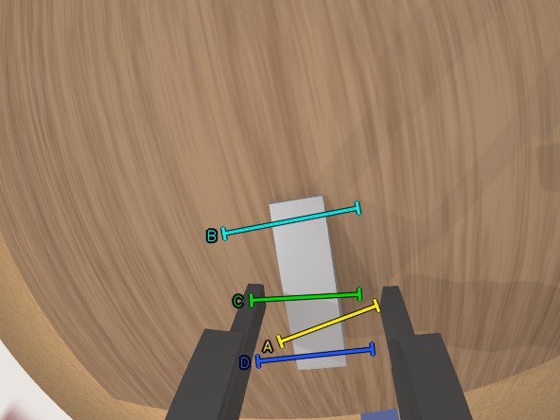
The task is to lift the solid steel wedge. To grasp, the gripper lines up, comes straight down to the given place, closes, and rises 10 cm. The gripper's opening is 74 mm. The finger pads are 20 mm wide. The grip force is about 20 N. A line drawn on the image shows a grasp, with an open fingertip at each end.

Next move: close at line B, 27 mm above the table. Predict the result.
The fingers miss it, and close on air.
